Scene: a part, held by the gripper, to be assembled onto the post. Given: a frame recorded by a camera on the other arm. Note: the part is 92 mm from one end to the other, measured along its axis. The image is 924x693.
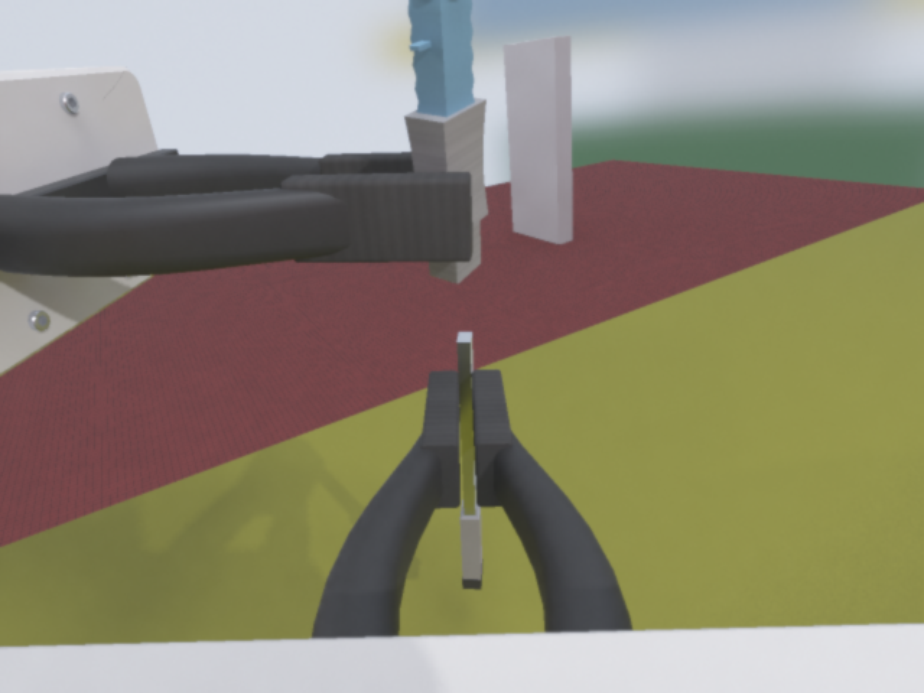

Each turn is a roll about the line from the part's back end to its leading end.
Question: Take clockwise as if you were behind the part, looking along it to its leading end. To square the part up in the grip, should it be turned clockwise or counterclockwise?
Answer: counterclockwise
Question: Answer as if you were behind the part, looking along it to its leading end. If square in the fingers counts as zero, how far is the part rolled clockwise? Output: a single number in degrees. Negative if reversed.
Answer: 28
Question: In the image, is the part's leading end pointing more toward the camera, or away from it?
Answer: away
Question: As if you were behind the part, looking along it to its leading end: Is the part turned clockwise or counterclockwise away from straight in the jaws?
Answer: clockwise
